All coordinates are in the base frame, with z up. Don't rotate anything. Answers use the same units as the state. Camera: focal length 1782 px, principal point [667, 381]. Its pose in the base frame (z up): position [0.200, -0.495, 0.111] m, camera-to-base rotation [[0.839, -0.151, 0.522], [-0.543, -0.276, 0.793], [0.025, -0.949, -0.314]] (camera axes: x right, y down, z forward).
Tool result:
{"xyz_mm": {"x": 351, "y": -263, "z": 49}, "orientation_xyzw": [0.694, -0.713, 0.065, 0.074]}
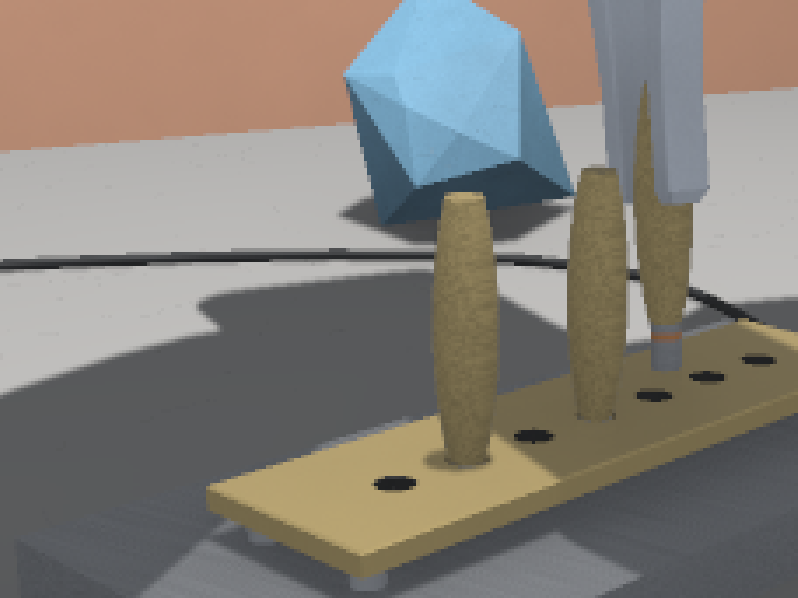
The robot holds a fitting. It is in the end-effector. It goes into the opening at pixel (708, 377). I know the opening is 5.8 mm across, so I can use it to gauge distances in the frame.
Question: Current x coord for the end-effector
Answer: 351
